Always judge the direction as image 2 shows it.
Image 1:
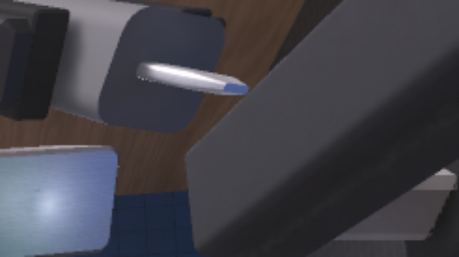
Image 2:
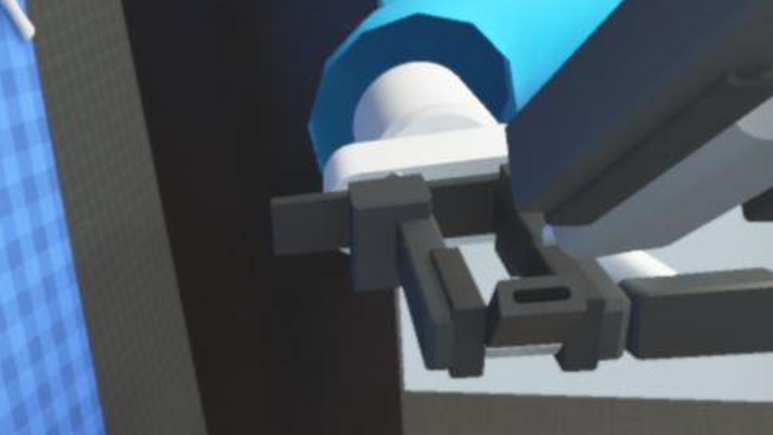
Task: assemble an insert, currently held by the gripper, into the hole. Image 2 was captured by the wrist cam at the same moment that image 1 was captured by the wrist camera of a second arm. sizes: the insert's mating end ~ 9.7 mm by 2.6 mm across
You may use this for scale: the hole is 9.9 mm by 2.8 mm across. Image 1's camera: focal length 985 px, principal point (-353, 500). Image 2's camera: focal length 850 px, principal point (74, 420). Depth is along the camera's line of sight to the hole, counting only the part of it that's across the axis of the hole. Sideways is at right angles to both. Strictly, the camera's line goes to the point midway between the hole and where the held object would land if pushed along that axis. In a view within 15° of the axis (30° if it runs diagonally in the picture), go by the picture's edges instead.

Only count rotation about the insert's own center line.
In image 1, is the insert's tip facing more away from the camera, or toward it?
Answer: Toward

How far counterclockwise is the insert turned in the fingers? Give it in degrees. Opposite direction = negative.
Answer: 8

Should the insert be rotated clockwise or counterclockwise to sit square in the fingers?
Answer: Clockwise
